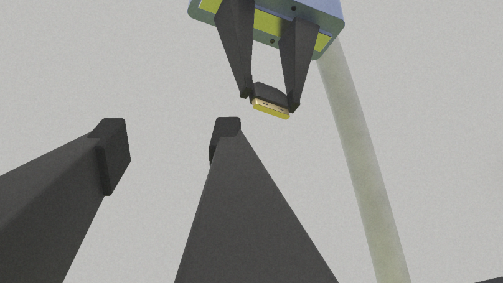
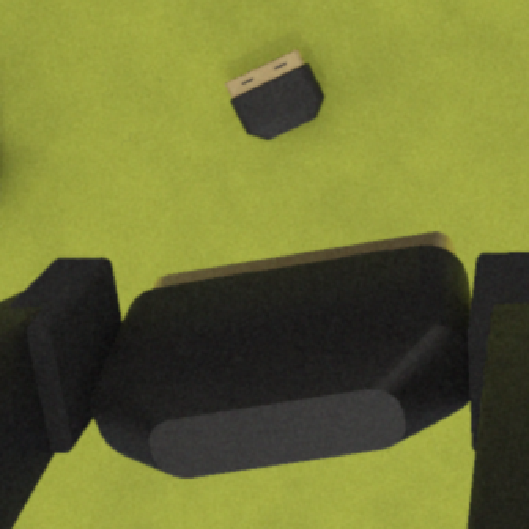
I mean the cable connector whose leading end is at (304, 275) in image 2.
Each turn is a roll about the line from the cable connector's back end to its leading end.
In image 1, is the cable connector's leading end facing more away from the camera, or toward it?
Toward
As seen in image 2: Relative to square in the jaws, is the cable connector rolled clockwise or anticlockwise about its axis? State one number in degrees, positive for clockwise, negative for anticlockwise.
-7
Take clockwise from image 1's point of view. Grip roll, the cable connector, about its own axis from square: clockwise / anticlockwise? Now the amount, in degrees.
Clockwise, 7°
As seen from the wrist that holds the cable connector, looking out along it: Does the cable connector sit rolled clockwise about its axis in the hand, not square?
No
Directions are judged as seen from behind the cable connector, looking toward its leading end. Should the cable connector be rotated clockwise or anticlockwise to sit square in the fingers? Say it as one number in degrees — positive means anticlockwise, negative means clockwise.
-7
